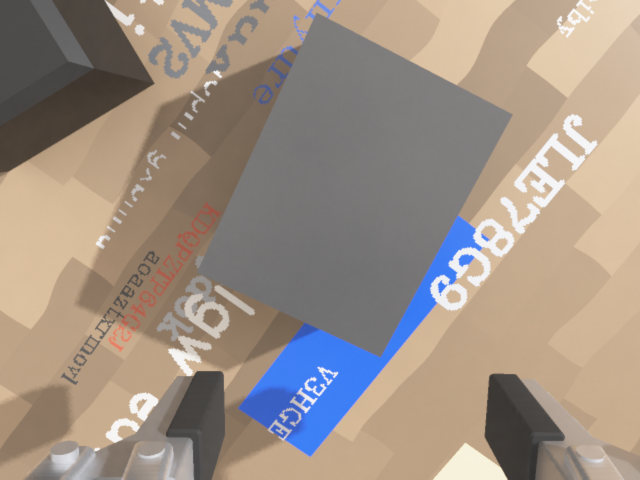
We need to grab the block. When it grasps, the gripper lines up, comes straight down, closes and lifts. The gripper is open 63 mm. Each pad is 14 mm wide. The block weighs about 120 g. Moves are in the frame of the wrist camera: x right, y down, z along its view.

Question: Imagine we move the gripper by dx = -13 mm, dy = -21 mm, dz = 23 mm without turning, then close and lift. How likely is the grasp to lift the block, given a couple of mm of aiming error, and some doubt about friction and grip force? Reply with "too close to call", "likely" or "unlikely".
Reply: unlikely
